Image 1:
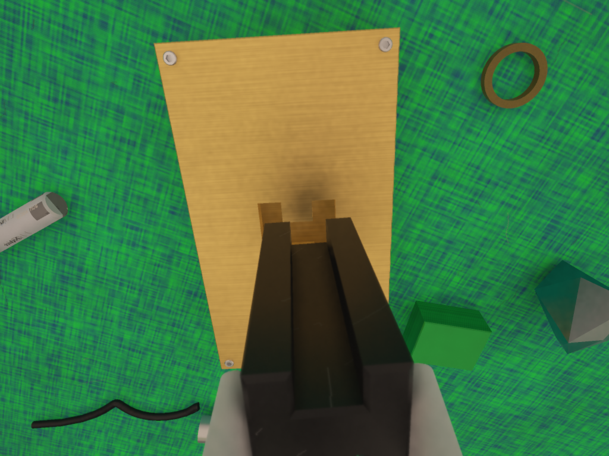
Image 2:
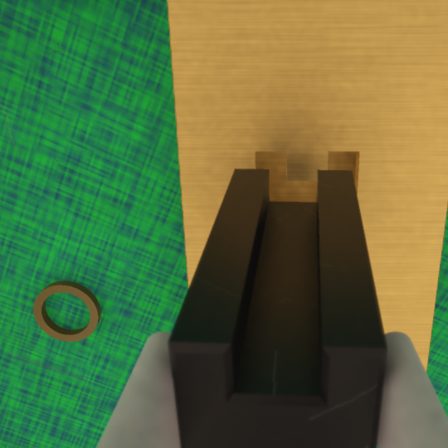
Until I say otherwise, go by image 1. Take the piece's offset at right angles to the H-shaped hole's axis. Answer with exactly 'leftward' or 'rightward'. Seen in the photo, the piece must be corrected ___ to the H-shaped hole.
leftward
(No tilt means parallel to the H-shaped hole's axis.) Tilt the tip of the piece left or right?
Right
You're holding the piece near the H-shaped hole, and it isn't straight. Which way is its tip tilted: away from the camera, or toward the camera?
away
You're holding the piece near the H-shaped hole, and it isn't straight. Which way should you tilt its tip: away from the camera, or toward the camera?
toward
